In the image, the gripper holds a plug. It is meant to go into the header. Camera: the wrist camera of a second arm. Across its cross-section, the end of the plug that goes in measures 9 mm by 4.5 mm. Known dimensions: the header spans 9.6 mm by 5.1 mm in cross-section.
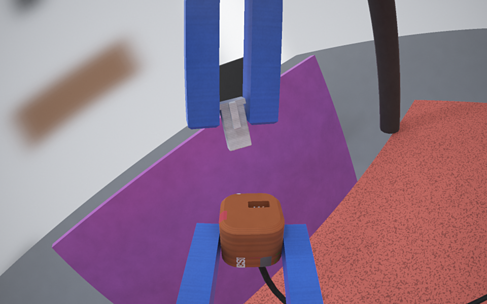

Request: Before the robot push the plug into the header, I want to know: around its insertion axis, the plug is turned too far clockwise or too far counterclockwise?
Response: Too far counterclockwise
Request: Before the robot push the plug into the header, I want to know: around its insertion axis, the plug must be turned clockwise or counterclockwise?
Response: Clockwise
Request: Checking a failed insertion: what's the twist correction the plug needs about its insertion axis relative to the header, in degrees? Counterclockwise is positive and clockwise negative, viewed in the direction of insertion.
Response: -15°
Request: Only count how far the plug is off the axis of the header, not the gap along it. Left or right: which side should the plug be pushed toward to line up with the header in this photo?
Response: right
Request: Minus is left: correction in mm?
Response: 8.0 mm
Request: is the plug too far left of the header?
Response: yes
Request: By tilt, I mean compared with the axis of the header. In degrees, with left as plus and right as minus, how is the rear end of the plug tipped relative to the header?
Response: +10°
